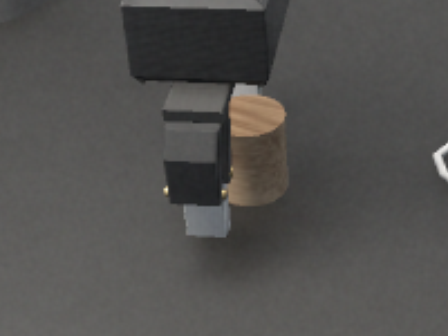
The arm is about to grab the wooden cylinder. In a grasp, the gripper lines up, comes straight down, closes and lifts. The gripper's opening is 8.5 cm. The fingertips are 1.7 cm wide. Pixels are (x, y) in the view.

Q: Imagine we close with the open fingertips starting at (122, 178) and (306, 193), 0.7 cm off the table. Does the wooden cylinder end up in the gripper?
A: Yes
